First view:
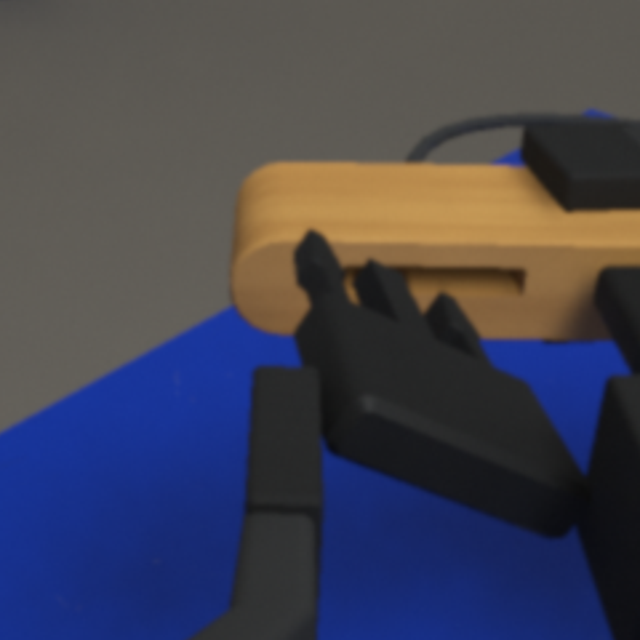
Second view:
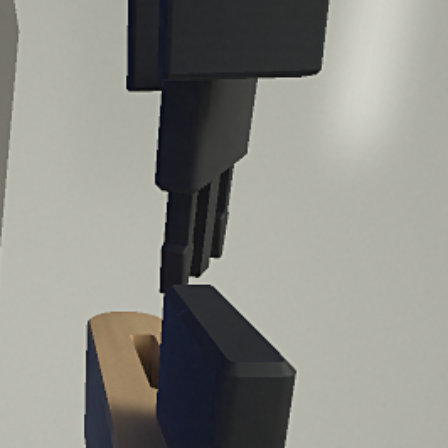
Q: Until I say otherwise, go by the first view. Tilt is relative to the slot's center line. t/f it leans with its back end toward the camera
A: false

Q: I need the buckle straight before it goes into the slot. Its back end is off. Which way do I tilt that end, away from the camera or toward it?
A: Toward the camera.

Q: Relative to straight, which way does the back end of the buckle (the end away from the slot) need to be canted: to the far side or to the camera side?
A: Camera side

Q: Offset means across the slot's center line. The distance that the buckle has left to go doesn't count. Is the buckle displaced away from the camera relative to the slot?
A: No

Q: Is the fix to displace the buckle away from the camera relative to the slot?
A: Yes

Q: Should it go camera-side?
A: No.

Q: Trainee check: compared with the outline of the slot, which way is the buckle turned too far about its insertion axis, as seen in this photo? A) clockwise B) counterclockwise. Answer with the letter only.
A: A

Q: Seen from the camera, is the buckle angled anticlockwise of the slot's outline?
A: No

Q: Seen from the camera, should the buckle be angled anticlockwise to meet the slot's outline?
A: Yes

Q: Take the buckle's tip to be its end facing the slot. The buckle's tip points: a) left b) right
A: a

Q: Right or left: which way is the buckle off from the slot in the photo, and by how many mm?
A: Left, 7.4 mm

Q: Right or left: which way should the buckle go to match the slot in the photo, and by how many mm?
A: Right, 7.4 mm

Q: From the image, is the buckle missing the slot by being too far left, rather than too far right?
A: Yes

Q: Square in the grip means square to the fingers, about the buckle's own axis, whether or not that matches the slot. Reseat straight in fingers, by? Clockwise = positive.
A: -30°
